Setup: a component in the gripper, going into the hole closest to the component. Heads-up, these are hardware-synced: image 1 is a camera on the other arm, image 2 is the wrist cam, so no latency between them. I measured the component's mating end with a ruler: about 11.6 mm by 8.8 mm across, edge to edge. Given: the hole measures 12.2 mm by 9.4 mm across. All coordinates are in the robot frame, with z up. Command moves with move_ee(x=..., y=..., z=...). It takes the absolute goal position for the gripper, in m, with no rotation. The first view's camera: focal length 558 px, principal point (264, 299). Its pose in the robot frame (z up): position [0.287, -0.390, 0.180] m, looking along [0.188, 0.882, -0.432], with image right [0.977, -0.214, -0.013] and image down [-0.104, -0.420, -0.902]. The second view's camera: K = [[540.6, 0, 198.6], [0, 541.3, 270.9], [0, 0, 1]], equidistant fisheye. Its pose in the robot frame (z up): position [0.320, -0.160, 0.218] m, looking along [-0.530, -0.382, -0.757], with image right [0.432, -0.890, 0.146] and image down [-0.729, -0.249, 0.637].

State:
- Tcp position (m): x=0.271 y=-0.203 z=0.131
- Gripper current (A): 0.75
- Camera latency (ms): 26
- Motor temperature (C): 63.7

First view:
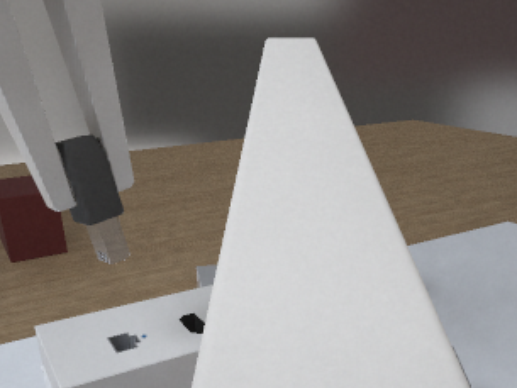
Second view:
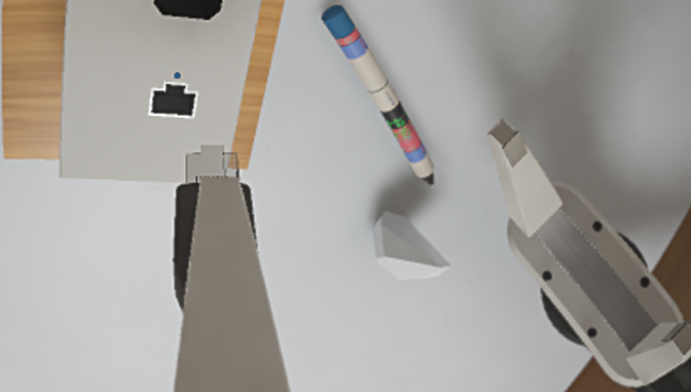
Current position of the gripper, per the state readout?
x=0.271 y=-0.203 z=0.131
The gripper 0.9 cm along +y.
move_ee(x=0.271, y=-0.194, z=0.131)
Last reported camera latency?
26 ms
